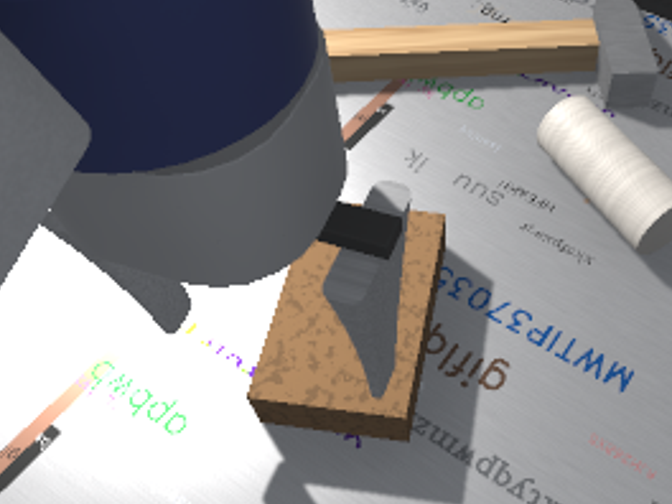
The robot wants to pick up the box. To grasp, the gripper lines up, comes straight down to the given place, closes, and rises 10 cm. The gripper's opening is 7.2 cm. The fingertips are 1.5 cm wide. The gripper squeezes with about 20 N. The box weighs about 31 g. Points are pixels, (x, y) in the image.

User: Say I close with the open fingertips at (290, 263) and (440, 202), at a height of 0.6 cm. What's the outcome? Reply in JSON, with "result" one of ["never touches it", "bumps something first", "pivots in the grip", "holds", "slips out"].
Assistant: {"result": "slips out"}
